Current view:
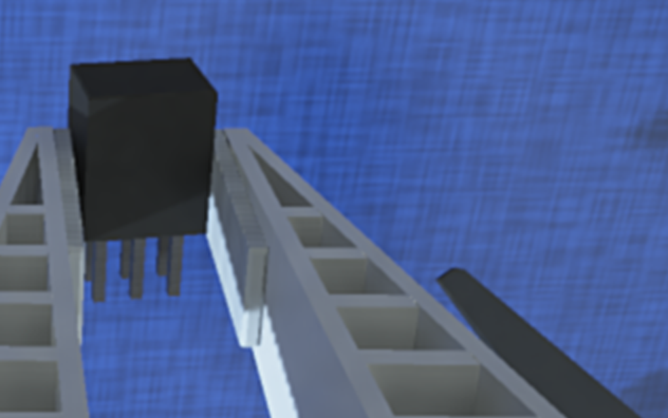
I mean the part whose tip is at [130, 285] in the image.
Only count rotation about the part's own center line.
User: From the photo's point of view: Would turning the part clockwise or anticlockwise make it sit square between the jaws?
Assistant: Clockwise
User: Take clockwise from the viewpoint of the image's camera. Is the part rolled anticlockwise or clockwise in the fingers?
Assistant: Anticlockwise
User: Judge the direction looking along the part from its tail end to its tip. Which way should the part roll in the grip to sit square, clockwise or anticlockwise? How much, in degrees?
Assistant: 9 deg clockwise
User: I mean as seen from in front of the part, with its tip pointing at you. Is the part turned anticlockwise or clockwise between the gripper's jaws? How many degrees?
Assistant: 9 deg clockwise
